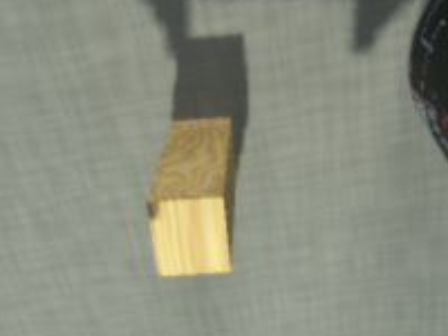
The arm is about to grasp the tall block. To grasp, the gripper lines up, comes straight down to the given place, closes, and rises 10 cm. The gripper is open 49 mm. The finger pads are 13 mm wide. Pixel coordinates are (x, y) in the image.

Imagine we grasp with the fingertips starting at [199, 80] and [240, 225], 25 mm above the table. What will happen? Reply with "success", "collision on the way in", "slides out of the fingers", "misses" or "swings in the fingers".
success
